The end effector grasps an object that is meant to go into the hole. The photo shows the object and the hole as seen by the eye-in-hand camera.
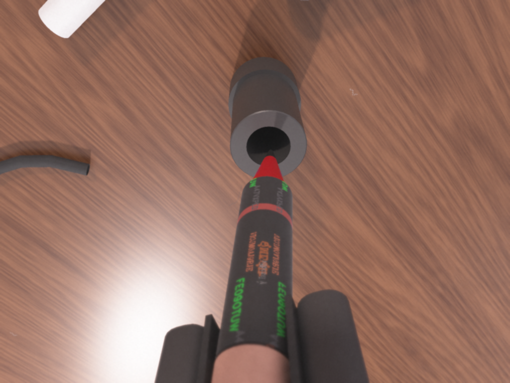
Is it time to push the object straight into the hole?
No. Swing the object's tail end 5° to the right, pivoting on its leading end. Move the object 0.7 mm to the left and 0.8 mm toward the viewer. Then push it straight in.

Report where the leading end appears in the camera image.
(270, 151)

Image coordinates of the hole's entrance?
(268, 146)

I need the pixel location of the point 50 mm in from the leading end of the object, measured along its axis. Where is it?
(264, 235)

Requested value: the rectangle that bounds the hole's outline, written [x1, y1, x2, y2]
[246, 126, 290, 166]

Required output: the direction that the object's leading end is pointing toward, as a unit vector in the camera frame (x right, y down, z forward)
[0.07, -0.57, 0.82]

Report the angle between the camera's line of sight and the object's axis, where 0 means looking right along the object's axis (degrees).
30°

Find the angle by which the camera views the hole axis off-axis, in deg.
27°

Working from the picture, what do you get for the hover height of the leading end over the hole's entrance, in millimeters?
2.6 mm

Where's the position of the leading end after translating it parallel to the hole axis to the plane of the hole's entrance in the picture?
(270, 148)

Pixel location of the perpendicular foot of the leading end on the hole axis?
(268, 149)
